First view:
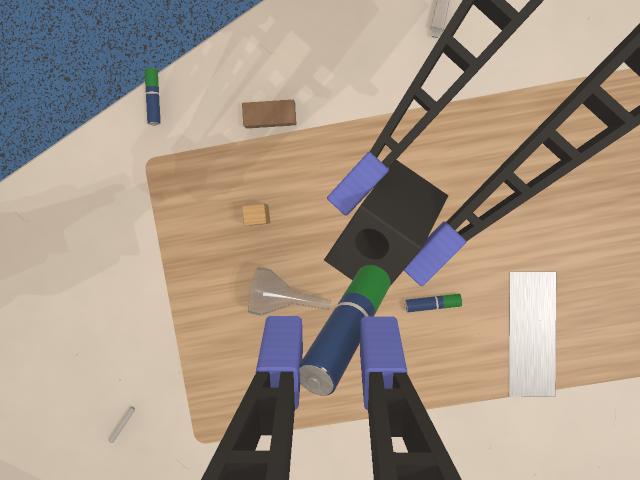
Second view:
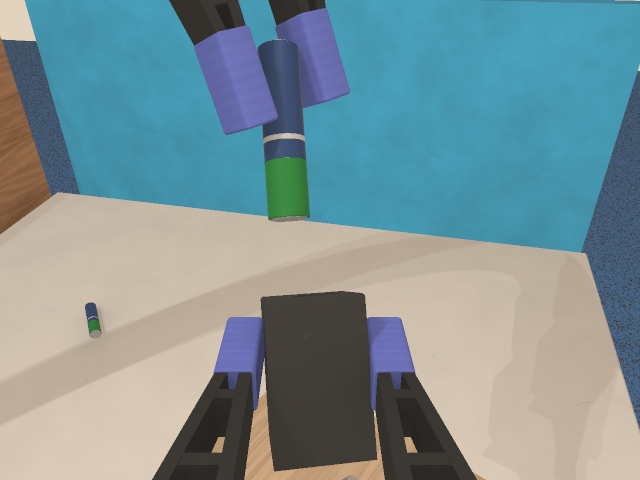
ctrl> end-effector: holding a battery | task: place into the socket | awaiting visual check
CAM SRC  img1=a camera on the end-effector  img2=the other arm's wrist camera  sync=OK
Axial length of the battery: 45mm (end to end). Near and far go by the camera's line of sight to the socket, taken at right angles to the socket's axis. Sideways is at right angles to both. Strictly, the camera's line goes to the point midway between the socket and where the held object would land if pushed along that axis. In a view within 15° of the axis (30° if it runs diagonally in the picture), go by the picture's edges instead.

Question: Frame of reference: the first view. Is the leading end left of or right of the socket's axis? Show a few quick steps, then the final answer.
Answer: Leading end at (374, 278), socket at (371, 244)
Gap along the axis ≈ 19.3 mm
Pushed straight in, it lands at (393, 246)
Its miss has a component of 19.3 px right
Scale that way ≈ 3.02 px/mm
Offset = 19.3 / 3.02 = 6.4 mm
Answer: right

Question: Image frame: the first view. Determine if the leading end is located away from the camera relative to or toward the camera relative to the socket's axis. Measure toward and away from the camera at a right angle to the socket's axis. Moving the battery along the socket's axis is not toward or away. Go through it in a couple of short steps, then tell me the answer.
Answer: The first view: leading end at (374, 278), socket at (371, 244)
The second view: leading end at (289, 219), socket at (316, 294)
Let g be the gap along the axis, d the offset away from the first view's camera, and s the offset to the right in the first view
s ≈ 6.4 mm
In the first view it looks 8.5 mm out along the axis: 0.6 g + 0.8 d - 0.02 s = 8.5
In the second view it looks 19.1 mm out along the axis: 1.0 g + 0.03 d - 0.01 s = 19.1
Solving: g = 19.3 mm, d = -3.7 mm
Answer: toward
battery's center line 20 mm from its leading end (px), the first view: (350, 319)
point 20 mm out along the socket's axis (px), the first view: (350, 277)
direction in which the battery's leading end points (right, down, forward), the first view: [0.41, -0.51, 0.76]
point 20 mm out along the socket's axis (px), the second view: (311, 217)
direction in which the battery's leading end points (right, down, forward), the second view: [0.07, 1.00, -0.06]
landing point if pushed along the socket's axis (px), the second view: (294, 297)

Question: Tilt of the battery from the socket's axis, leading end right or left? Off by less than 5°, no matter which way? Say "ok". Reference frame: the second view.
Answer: ok
